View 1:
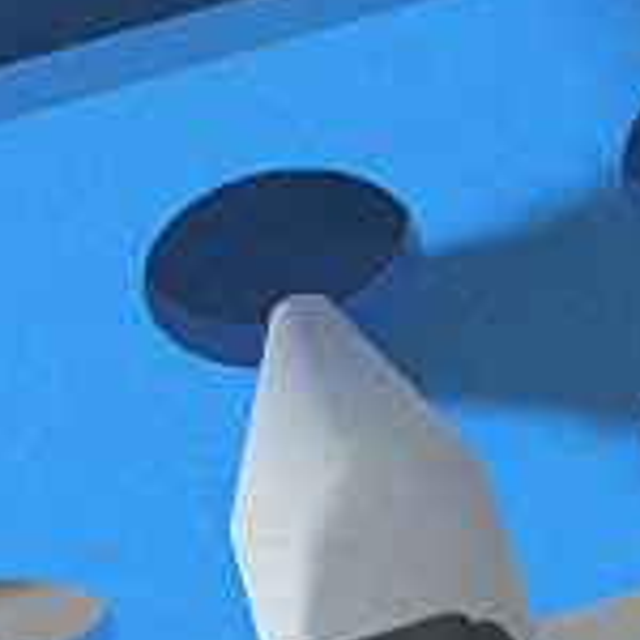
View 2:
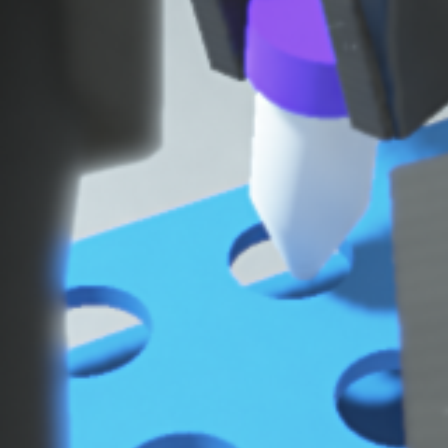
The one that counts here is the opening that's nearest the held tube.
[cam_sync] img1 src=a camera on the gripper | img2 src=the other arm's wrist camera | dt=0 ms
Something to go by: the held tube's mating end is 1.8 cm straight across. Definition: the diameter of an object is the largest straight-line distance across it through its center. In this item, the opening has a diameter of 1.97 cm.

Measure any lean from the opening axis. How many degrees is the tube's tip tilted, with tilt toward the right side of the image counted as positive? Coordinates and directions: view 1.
-1.8°
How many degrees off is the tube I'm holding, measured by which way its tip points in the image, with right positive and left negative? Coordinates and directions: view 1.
-1.8°
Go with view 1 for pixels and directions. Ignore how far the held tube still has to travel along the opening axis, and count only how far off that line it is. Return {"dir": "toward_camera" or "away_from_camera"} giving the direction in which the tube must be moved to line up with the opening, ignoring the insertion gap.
{"dir": "toward_camera"}
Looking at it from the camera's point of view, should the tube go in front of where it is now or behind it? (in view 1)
front
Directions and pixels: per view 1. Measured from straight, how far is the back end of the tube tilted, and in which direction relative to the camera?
5.0°, away from the camera
